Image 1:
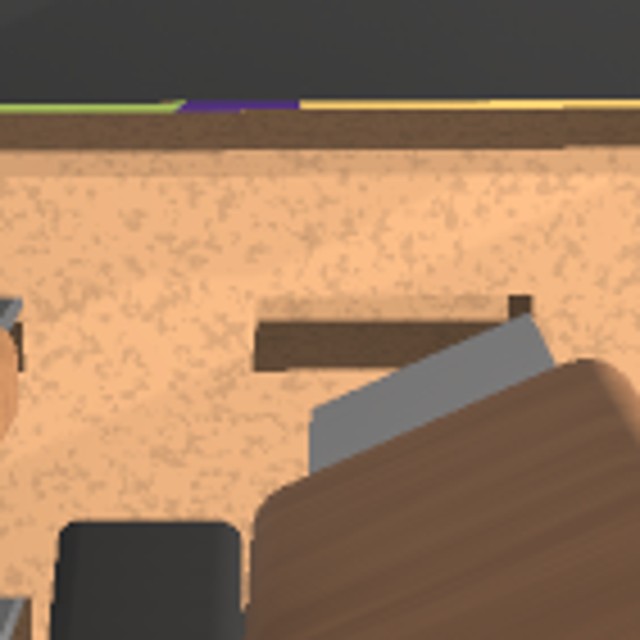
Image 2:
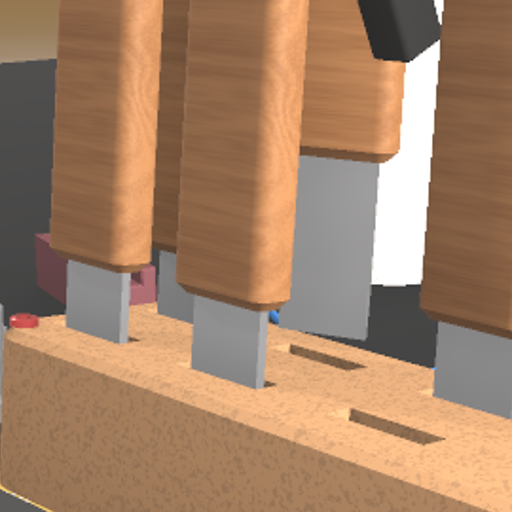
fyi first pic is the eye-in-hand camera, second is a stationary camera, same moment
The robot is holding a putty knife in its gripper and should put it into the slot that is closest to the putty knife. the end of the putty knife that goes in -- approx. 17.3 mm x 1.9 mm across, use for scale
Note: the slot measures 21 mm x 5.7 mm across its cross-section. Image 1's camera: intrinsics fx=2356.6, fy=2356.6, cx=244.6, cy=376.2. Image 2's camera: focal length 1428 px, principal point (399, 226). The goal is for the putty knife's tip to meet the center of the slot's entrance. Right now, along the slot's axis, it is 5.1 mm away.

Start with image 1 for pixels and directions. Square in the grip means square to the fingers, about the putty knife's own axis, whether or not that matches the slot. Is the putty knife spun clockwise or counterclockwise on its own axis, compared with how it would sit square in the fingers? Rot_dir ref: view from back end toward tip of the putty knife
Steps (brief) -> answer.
Across its tip, its midline runs from (314, 414) to (531, 318)
Square in the fingers, that would run from (303, 367) to (541, 366)
So it's rolled about 24° counterclockwise
=> counterclockwise
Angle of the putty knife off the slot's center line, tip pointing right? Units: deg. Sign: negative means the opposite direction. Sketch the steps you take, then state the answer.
Tip at (422, 366)
50 mm back along its center line: (471, 568)
If it were straight, that would be at (471, 567)
The difference has a component of 0.5 px right
At about 19.34 px/mm, that's 0.5 / 19.34 = 0.0 mm
Its back end leans asin(0.0 / 50) = 0° that way
=> 0
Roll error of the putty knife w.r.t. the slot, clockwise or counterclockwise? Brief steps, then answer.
Across its tip, its midline runs from (314, 414) to (531, 318)
Matched to the slot, that would run from (303, 367) to (541, 366)
So it's rolled about 24° counterclockwise
=> counterclockwise
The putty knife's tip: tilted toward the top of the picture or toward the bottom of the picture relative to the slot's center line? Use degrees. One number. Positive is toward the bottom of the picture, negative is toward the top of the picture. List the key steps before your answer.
Tip at (422, 366)
50 mm back along its center line: (471, 568)
If it were straight, that would be at (471, 567)
The difference has a component of 1.1 px toward the bottom of the picture
At about 18.53 px/mm, that's 1.1 / 18.53 = 0.1 mm
Its back end leans asin(0.1 / 50) = 0° that way
=> 0
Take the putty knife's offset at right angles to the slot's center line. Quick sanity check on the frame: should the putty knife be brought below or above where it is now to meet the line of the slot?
Above
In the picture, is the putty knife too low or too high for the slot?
It's too low in the picture.
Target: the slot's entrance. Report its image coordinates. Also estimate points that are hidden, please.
(391, 333)
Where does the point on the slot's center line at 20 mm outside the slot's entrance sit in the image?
(403, 392)
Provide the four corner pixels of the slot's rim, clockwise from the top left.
(250, 296), (533, 295), (532, 369), (251, 371)
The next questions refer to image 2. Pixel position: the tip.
(322, 333)
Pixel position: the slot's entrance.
(317, 356)
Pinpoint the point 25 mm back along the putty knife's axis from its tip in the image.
(330, 202)
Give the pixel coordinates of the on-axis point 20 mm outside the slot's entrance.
(324, 253)
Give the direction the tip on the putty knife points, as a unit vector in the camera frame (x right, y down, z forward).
[-0.07, 0.99, 0.15]
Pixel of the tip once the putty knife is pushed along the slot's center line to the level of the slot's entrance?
(320, 360)
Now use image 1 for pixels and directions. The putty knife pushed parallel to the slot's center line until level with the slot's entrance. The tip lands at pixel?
(418, 352)
